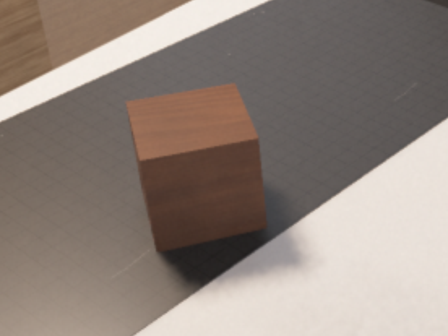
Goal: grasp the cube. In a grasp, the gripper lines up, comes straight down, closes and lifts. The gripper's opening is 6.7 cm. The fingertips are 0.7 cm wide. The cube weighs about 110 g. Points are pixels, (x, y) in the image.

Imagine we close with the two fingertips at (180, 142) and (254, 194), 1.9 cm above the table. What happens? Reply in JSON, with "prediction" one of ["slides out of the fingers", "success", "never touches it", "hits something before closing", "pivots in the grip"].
{"prediction": "hits something before closing"}
